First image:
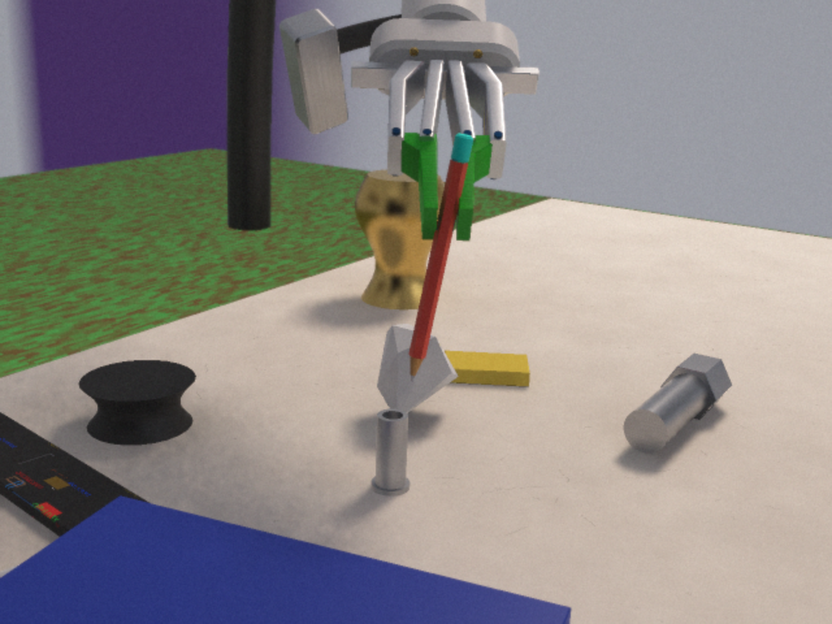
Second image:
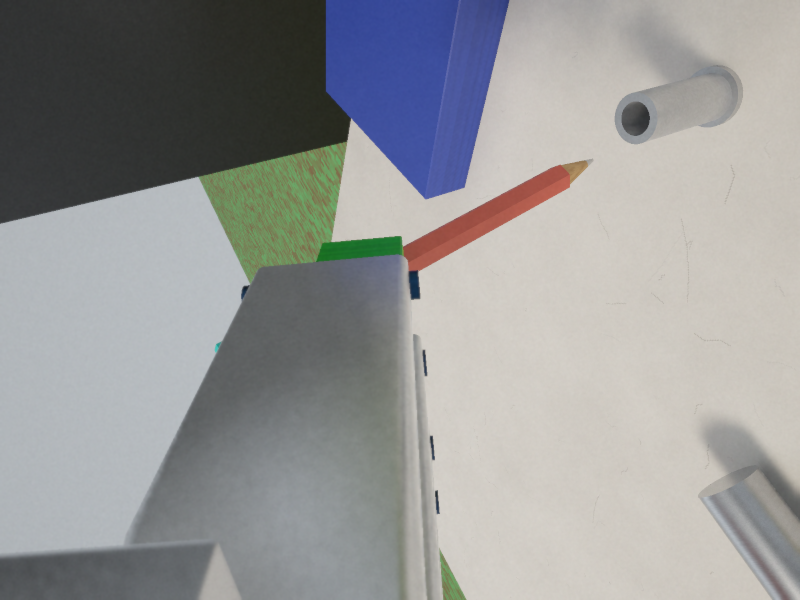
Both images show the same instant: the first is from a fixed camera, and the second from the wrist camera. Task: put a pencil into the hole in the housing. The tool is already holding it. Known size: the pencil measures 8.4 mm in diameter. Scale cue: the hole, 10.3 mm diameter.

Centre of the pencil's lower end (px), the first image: [411, 381]
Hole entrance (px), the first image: [392, 415]
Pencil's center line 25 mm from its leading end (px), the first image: [421, 333]
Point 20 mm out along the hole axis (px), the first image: [393, 377]
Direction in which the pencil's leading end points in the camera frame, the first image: [-0.20, 0.94, 0.29]
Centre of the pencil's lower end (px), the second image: [592, 159]
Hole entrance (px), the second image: [635, 118]
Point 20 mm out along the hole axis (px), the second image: [589, 132]
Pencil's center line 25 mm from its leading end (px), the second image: [531, 193]
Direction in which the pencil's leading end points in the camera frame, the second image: [0.82, -0.47, 0.32]
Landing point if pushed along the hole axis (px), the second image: [632, 147]
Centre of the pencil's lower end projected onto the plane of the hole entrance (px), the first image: [410, 415]
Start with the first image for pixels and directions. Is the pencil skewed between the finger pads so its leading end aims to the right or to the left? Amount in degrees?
Left, 9°
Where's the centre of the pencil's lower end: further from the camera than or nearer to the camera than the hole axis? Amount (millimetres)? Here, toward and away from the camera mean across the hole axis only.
0 mm
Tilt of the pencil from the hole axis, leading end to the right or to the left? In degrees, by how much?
Left, 9°
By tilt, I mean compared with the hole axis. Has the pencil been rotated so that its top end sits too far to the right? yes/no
yes
